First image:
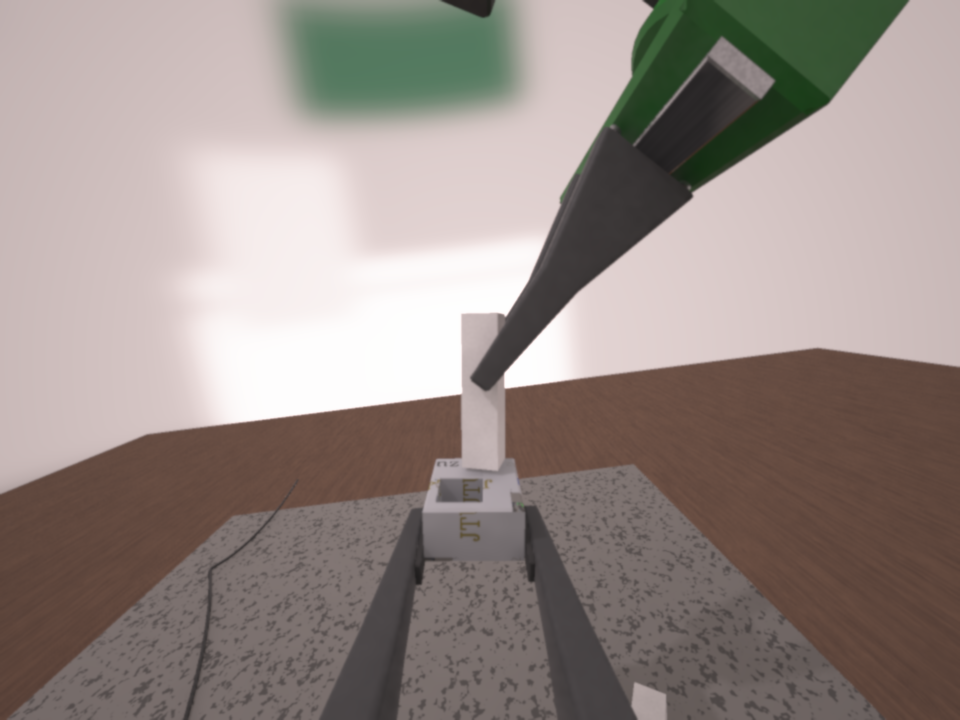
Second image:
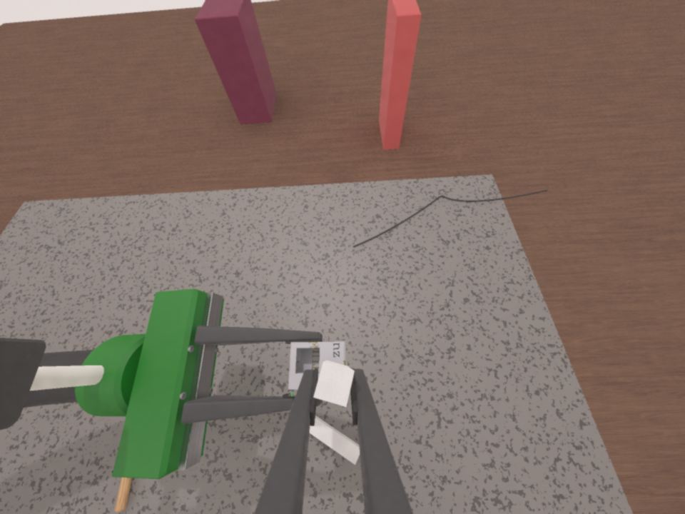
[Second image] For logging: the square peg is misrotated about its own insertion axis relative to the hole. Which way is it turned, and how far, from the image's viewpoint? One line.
clockwise 15 degrees
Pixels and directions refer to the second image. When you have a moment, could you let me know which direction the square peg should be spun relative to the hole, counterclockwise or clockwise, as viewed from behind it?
Counterclockwise
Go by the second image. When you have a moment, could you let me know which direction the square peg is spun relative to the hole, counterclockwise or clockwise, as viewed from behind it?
Clockwise
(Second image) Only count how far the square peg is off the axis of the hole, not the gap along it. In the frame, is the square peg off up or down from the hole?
down
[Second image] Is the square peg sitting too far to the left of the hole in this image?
No
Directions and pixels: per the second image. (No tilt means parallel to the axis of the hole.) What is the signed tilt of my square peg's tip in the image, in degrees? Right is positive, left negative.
-6°
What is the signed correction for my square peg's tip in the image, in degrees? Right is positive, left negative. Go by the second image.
6°
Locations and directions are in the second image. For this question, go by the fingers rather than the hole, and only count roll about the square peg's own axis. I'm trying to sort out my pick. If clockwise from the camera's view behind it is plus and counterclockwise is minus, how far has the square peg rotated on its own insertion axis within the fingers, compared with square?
15°
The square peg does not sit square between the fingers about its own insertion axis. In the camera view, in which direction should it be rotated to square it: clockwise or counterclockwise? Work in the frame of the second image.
Counterclockwise
